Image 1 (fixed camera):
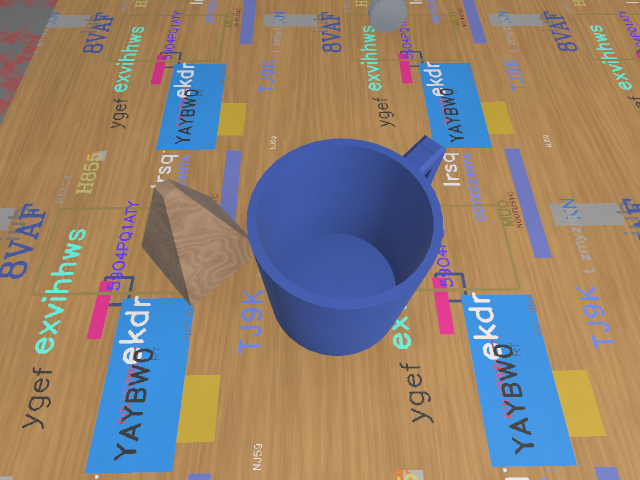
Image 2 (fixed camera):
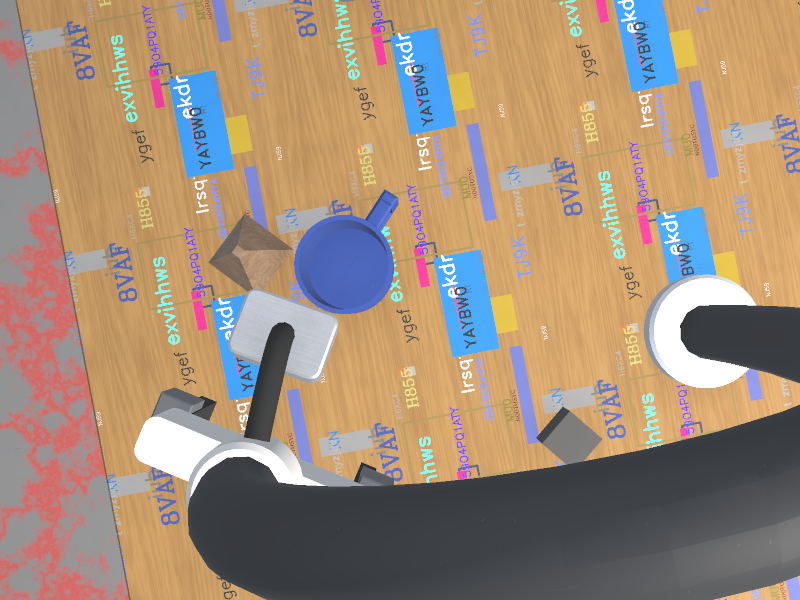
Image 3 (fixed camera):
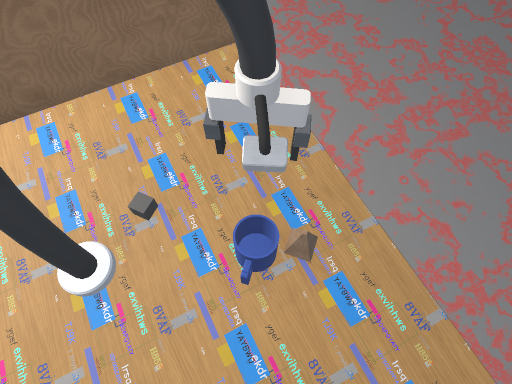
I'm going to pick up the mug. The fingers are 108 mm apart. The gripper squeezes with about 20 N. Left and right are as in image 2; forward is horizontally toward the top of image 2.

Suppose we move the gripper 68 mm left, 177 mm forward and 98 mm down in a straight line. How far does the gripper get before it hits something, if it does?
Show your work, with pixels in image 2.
Path of the gripper's tip: (282, 447) to (213, 206)
Height above the table: 113 mm to 15 mm
After 133 mm, a finger hits the mug at (322, 308).
Answer: About 133 mm
